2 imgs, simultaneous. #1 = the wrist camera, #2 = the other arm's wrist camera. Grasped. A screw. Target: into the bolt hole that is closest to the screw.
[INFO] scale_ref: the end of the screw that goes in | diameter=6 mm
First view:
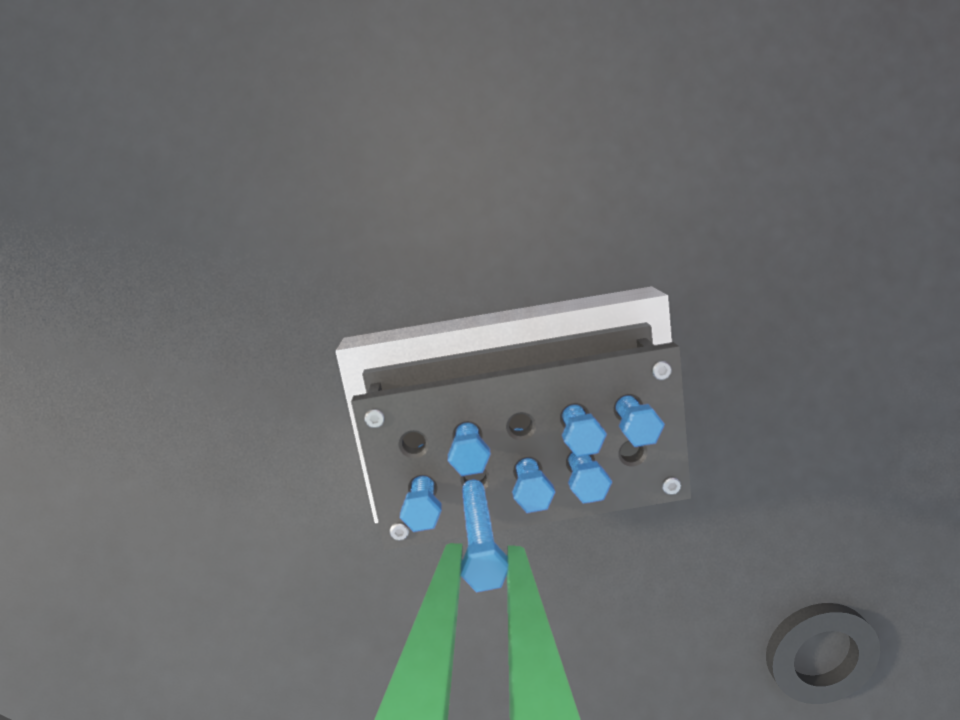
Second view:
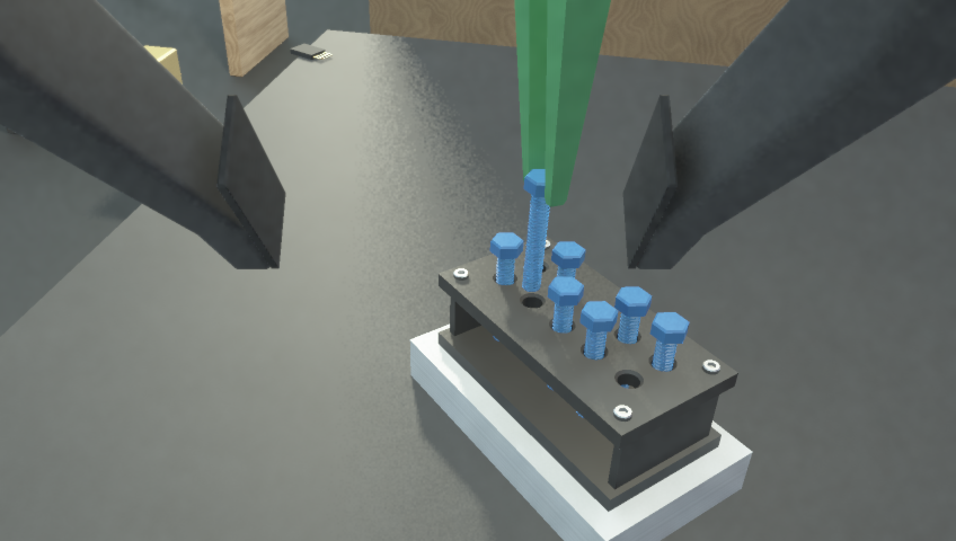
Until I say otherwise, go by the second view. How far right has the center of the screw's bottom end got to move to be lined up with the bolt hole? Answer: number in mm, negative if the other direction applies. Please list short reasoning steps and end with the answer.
Tip at (531, 287), bolt hole at (532, 300)
Gap along the axis ≈ 4.9 mm
Pushed straight in, it lands at (530, 299)
Its miss has a component of 2.5 px left
Scale that way ≈ 3.15 px/mm
Offset = 2.5 / 3.15 = 0.8 mm
=> 0.8
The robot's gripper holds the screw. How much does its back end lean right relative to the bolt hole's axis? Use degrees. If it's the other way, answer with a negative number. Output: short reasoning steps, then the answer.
Tip at (531, 287)
30 mm back along its center line: (540, 205)
If it were straight, that would be at (537, 204)
The difference has a component of 2.6 px right
At about 3.4 px/mm, that's 2.6 / 3.4 = 0.8 mm
Its back end leans asin(0.8 / 30) = 2° that way, so its tip points left
=> 2
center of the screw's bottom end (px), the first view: (473, 489)
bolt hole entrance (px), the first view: (475, 479)
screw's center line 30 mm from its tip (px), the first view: (482, 548)
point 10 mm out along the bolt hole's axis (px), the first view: (476, 496)
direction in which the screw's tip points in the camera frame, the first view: [-0.08, -0.26, 0.96]
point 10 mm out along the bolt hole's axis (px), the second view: (534, 274)
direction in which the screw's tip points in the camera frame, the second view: [-0.05, 0.82, 0.58]
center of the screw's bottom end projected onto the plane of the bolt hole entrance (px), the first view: (472, 480)
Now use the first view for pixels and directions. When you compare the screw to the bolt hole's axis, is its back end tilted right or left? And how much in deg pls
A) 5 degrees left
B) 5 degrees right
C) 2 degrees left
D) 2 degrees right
D
